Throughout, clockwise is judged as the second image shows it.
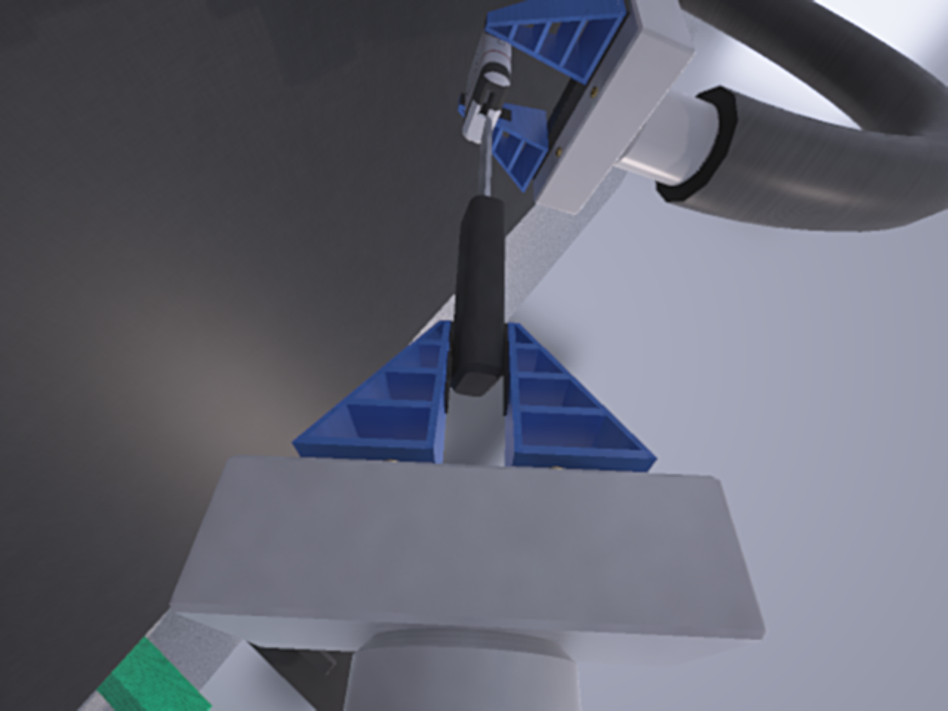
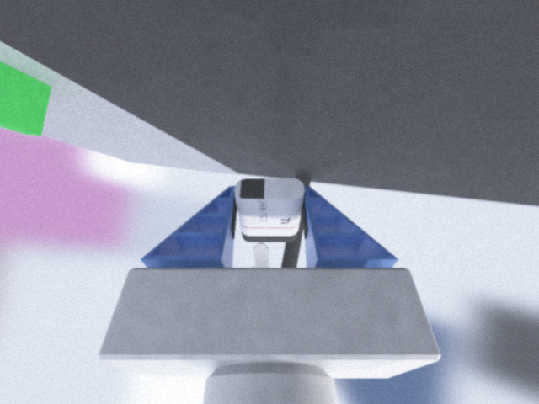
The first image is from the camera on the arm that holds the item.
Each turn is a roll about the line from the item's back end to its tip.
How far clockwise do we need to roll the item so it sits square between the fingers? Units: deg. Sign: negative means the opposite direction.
+17

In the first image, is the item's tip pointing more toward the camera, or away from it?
Away

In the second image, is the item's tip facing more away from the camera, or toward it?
Toward

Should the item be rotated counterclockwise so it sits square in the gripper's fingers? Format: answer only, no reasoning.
No
